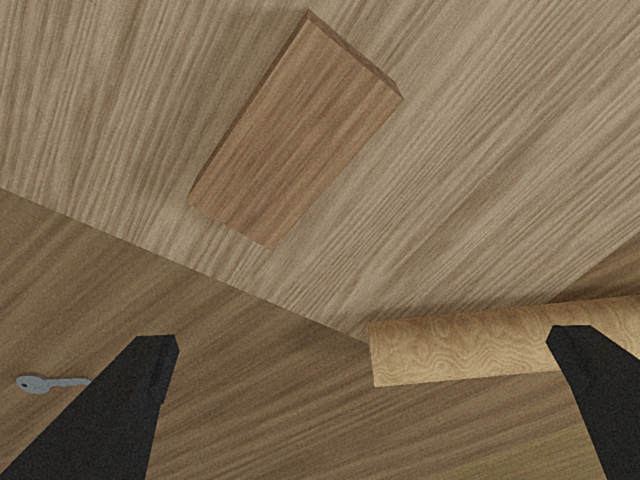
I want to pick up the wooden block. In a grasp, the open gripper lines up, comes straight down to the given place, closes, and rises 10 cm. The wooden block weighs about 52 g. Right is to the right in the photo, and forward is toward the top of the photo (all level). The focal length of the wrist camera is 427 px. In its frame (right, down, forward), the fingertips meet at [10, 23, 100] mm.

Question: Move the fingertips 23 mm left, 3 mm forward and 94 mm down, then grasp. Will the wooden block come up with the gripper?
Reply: Yes.
